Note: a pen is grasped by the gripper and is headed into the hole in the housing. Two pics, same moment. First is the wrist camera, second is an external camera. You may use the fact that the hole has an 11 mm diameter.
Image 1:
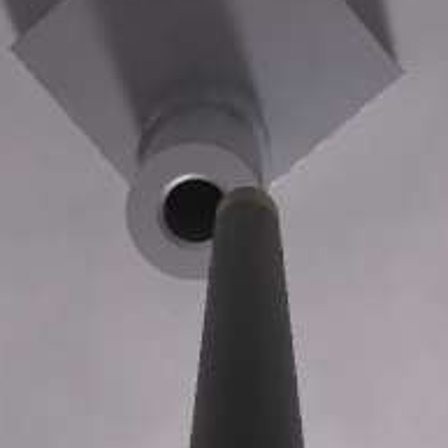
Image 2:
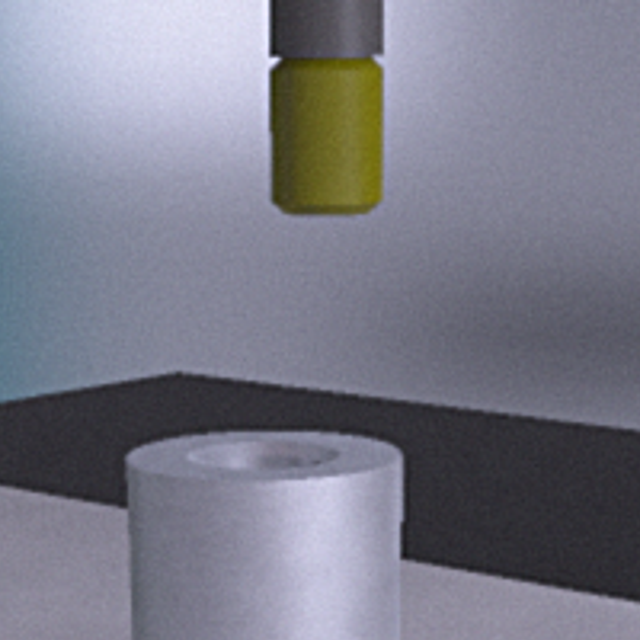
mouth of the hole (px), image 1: [195, 212]
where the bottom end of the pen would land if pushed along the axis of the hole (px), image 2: [328, 438]
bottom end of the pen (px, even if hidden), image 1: [247, 216]
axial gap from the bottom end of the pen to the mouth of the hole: 20 mm
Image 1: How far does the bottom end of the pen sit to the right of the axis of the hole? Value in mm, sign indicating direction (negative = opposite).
9
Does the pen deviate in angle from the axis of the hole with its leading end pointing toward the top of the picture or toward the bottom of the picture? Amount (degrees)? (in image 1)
0.0 degrees
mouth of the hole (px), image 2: [263, 454]
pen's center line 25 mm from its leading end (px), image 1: [247, 256]
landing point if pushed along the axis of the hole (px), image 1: [247, 191]
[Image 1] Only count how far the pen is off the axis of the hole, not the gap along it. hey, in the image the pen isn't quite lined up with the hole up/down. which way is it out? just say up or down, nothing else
up
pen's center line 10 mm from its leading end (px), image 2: [326, 92]
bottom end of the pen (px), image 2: [326, 212]
